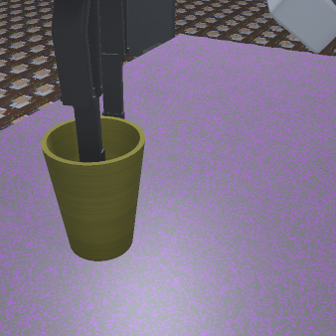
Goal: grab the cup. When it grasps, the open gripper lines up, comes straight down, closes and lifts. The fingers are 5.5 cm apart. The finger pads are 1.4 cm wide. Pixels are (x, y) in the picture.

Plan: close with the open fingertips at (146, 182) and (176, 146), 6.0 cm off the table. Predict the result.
A finger hits the cup on the way in.
